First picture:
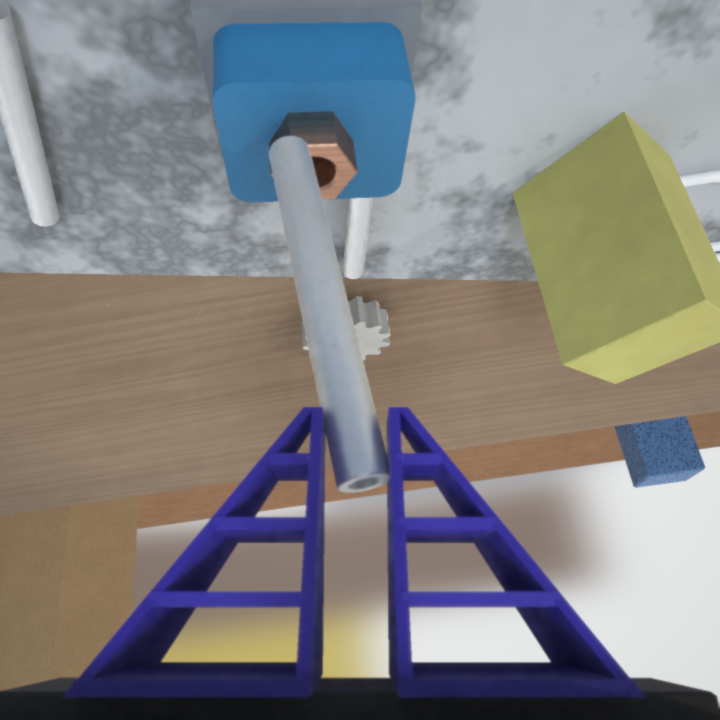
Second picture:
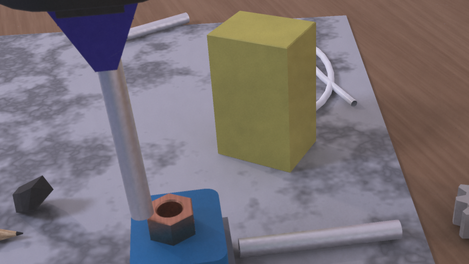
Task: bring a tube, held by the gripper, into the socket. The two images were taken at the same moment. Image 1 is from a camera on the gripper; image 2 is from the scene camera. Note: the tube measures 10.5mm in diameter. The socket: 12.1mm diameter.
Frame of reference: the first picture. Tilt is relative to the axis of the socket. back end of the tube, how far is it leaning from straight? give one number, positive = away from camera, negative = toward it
-3°

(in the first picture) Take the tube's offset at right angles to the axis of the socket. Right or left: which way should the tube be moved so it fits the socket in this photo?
right

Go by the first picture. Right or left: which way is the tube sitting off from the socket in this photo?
left

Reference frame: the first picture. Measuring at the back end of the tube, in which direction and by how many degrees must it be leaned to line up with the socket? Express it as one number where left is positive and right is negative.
+6°

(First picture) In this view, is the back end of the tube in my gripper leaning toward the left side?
No

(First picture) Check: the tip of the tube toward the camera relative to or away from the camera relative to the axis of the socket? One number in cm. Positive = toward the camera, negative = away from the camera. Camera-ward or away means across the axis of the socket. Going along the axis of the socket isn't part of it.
1.22

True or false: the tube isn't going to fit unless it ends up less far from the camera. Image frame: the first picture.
False

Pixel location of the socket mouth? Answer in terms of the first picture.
[314, 174]

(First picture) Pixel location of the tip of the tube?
[289, 152]

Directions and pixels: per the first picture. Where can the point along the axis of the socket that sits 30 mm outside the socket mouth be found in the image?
[323, 263]

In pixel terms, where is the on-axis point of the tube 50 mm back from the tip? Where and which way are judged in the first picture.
[326, 313]

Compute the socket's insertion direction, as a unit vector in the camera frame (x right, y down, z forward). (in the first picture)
[-0.11, -0.89, 0.43]

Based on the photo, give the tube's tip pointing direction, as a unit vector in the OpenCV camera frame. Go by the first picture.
[-0.22, -0.86, 0.46]

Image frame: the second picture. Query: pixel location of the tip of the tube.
[142, 214]

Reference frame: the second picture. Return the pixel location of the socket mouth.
[169, 208]

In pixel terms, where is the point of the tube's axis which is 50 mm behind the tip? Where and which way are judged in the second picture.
[120, 114]

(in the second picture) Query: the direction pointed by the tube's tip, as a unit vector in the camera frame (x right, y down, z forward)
[0.13, 0.89, 0.44]

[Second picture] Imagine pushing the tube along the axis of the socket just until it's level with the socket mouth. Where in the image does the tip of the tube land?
[143, 220]

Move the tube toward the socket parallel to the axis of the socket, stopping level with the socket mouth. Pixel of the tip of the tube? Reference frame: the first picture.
[288, 141]

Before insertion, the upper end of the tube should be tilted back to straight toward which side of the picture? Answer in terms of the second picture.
Right

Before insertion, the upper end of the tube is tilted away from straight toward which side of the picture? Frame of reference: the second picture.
Left
